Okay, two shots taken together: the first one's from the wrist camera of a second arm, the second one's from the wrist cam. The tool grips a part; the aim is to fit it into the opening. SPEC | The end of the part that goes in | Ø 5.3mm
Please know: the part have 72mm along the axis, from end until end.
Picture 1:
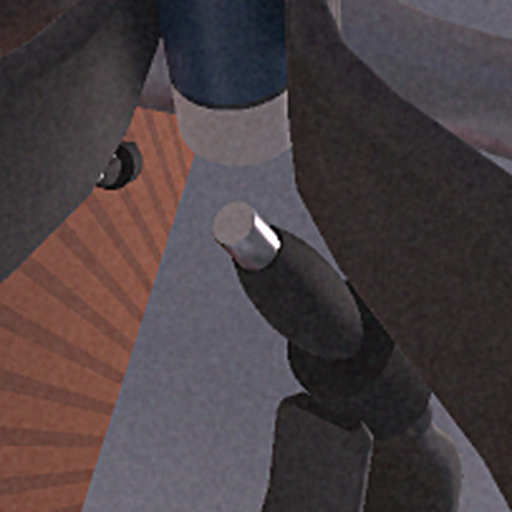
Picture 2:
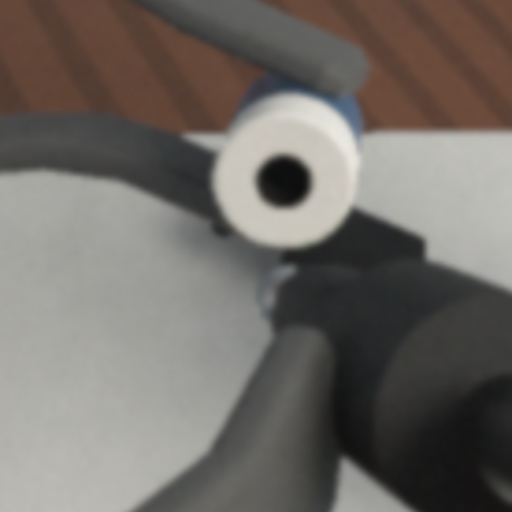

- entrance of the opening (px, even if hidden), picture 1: [246, 114]
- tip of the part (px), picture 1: [233, 222]
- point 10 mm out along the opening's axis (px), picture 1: [255, 179]
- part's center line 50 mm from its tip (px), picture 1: [372, 370]
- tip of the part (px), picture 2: [284, 296]
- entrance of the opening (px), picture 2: [284, 181]
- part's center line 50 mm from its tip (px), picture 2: [468, 401]
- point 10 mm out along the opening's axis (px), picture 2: [276, 210]
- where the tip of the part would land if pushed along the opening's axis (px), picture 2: [299, 228]
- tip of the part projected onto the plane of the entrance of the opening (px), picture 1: [212, 93]
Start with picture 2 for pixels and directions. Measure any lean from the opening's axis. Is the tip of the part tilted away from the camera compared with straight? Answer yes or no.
yes
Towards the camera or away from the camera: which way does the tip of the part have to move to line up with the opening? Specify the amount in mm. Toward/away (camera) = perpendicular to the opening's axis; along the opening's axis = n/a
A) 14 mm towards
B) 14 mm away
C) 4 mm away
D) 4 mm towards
D
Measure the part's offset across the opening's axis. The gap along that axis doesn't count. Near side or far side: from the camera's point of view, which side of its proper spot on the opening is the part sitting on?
Far side
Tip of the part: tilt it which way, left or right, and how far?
15° to the right
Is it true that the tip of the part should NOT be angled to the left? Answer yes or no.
yes
